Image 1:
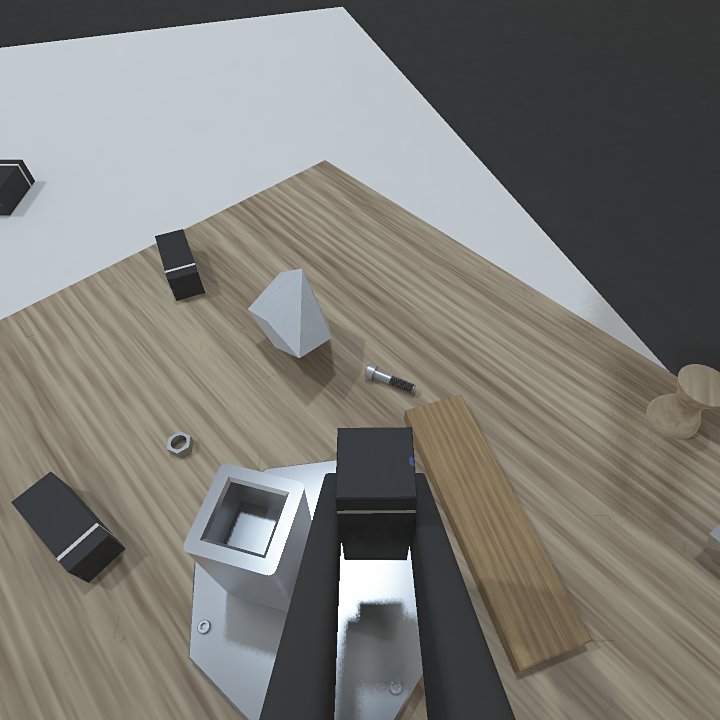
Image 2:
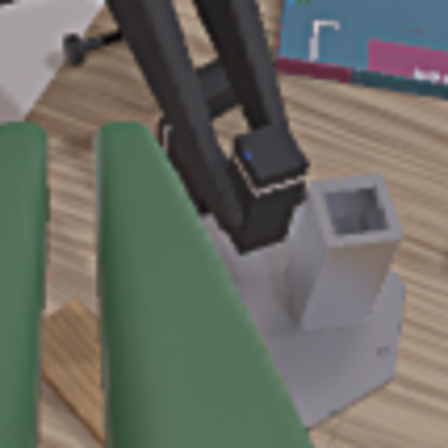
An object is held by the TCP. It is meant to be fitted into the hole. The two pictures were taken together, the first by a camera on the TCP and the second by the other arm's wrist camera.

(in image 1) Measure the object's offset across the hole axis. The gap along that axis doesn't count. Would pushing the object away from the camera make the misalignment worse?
No
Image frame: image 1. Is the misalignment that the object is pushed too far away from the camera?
No
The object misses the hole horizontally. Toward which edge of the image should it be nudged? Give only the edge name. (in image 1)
left
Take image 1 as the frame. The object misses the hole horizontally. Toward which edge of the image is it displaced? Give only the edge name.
right
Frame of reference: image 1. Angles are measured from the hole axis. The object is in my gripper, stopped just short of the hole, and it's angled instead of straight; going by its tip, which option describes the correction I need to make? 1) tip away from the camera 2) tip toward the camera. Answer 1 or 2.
1
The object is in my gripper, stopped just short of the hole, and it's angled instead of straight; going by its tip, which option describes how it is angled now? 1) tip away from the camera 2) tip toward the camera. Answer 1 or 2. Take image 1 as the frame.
2
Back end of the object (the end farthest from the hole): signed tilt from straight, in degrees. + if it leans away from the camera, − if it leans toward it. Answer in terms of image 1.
2°
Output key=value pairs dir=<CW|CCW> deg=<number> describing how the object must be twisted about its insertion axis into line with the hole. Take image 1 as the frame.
dir=CW deg=15
